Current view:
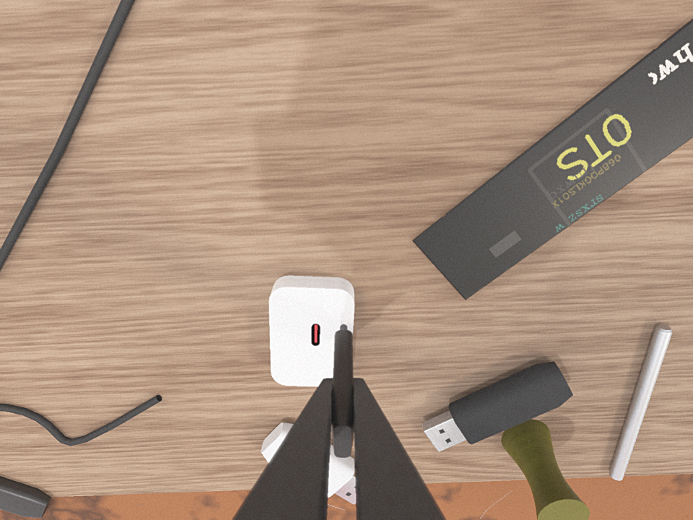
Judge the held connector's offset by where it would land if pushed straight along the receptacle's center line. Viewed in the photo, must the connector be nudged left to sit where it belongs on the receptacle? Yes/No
Yes
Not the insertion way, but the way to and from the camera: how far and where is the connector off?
1.4 mm too close to the camera
